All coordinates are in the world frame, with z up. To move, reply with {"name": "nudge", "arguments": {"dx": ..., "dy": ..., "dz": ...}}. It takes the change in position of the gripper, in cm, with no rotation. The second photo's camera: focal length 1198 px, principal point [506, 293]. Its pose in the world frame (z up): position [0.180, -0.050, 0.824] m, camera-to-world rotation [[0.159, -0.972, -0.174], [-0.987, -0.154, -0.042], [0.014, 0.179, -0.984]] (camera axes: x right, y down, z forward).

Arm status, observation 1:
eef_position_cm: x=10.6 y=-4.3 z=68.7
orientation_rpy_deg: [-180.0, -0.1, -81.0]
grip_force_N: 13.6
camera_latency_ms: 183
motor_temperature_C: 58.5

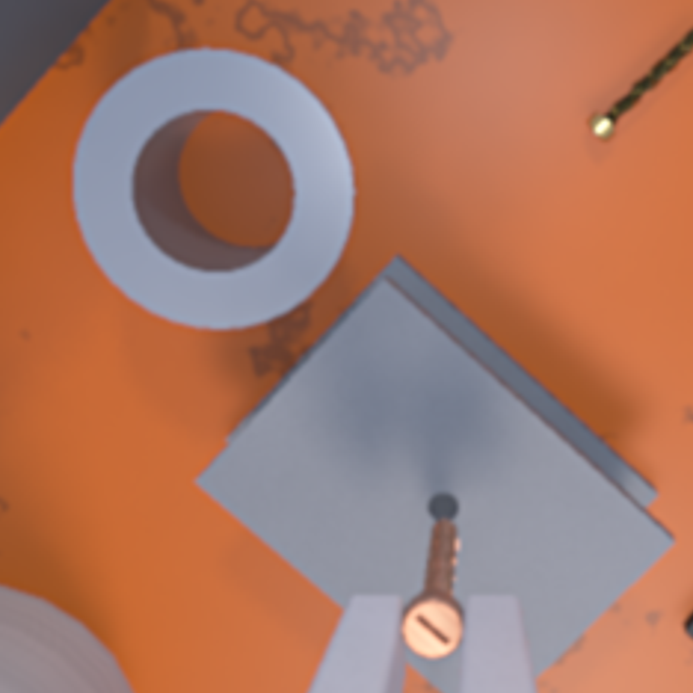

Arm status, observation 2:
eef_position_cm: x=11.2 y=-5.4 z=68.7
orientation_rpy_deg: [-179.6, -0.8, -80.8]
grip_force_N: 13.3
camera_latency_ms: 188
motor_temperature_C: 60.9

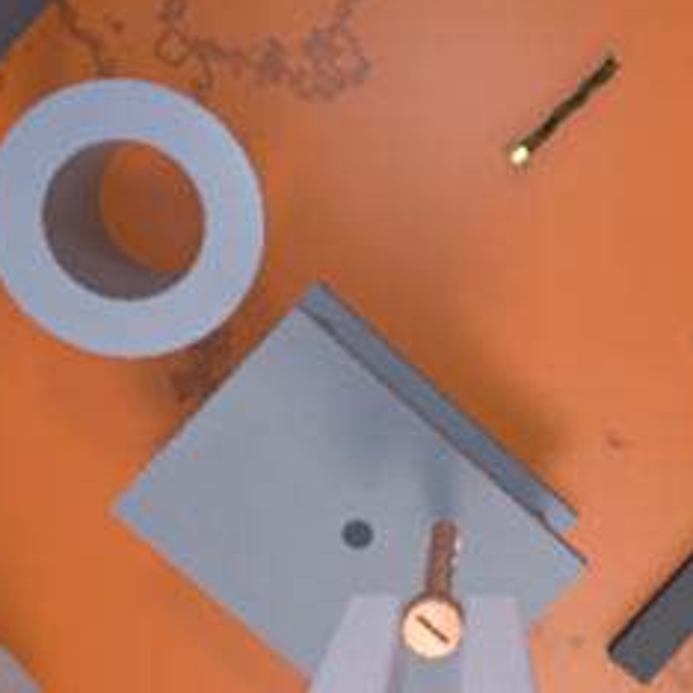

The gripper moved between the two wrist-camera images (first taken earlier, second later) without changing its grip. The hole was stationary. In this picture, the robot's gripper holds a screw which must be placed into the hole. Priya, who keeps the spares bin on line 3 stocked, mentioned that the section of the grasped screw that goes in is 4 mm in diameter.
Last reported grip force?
13.3 N
